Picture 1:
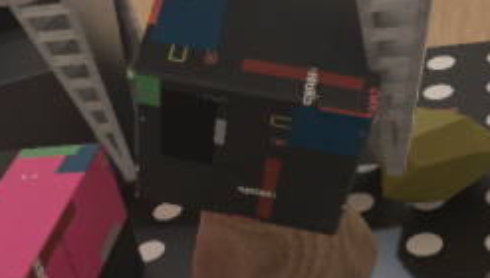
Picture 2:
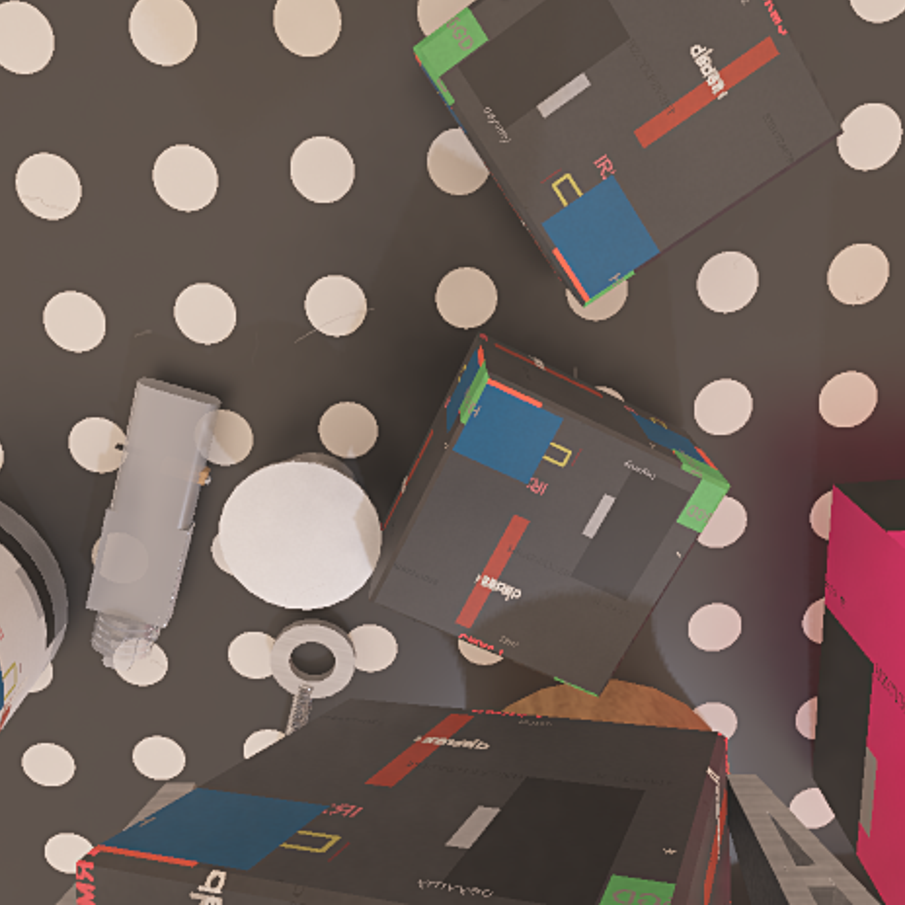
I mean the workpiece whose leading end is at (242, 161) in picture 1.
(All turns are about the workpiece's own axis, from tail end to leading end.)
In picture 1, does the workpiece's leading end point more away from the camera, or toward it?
toward
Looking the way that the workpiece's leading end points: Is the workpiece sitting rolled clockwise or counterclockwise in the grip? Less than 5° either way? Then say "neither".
counterclockwise
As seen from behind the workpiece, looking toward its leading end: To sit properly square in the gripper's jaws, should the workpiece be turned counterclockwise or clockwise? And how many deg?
clockwise, 21°
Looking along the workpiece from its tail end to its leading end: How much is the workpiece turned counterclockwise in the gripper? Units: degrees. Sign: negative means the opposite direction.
21
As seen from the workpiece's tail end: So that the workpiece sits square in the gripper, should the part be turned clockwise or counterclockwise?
clockwise
